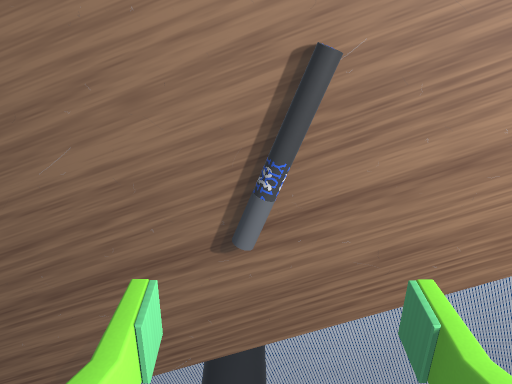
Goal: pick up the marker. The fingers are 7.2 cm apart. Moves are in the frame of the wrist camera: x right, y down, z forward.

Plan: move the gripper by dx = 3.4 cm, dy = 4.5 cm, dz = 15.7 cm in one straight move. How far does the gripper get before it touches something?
All the way

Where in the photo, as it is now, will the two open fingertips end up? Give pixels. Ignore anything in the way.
(264, 312) and (373, 312)

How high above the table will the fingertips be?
4.3 cm
